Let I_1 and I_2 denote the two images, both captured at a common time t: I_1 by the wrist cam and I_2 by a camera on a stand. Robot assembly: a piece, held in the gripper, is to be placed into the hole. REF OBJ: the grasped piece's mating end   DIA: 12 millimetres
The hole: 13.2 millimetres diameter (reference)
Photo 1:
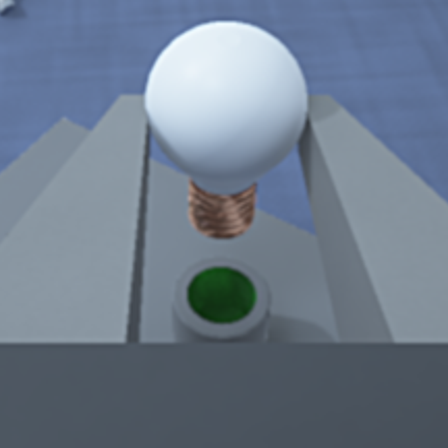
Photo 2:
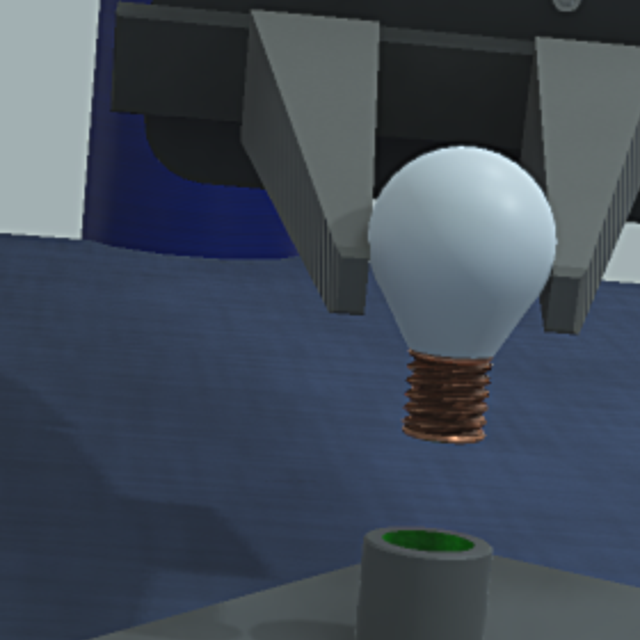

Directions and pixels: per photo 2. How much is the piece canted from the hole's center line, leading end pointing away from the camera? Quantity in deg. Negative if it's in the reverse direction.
0
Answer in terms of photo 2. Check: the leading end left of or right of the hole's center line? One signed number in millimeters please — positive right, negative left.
1
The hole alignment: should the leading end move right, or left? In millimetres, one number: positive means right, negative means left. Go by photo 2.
-1
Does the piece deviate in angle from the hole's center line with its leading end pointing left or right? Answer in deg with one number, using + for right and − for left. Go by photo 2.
0
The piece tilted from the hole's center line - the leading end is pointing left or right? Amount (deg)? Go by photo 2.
0°
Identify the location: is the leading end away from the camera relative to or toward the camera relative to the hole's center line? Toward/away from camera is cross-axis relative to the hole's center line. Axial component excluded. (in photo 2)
Toward
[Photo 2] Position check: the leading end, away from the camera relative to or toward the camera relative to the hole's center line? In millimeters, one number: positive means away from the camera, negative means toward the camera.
-5
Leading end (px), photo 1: x=221, y=215
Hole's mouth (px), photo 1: x=221, y=294
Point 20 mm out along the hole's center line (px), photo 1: x=224, y=222
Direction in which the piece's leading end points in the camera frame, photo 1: [0.00, 0.79, 0.62]
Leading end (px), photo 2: x=442, y=435
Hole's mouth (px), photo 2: x=428, y=541
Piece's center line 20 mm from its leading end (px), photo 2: x=456, y=292
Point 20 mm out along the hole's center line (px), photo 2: x=442, y=401
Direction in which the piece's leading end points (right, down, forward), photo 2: [-0.10, 0.98, 0.16]
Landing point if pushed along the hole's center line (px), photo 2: x=431, y=549
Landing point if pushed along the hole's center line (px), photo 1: x=219, y=272
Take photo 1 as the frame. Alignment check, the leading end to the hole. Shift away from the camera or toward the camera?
Toward
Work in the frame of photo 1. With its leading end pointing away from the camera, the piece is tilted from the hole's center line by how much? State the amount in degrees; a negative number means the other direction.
0
